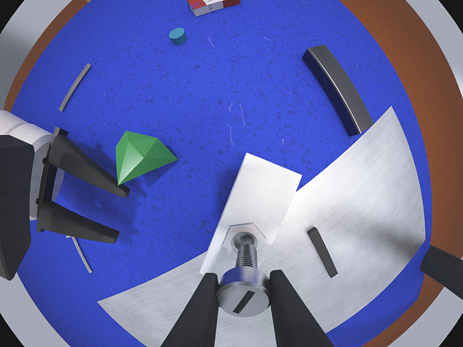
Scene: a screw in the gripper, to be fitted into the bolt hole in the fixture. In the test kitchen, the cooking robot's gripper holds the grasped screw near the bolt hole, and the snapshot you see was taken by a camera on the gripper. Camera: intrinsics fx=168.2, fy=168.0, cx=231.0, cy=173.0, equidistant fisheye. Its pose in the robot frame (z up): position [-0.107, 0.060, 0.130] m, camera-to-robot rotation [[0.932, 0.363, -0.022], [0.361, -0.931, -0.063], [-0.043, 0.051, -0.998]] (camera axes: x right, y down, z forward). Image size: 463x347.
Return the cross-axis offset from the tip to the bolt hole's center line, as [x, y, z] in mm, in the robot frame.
[-2.9, 2.0, 0.0]
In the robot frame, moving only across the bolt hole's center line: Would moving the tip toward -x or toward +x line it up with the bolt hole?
-x
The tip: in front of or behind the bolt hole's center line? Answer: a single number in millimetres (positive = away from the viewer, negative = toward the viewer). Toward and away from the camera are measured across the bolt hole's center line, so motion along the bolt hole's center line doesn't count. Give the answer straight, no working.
3
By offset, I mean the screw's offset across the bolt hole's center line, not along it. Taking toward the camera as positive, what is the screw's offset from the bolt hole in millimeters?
-3 mm
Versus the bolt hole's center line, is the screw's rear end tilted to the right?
No
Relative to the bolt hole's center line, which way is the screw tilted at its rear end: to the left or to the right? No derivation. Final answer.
Left
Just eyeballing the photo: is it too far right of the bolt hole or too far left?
It's too far right.
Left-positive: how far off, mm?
-2 mm
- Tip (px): [247, 251]
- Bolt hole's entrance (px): [244, 243]
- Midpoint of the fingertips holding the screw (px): [243, 283]
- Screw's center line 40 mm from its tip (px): [244, 295]
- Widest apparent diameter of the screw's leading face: 18 px
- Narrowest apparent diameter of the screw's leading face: 15 px
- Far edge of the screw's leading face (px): [248, 258]
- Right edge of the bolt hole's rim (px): [254, 242]
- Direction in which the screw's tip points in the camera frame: [0.12, -0.06, 0.99]
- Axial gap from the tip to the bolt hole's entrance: 5 mm
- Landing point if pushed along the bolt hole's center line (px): [247, 247]
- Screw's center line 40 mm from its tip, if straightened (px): [251, 294]
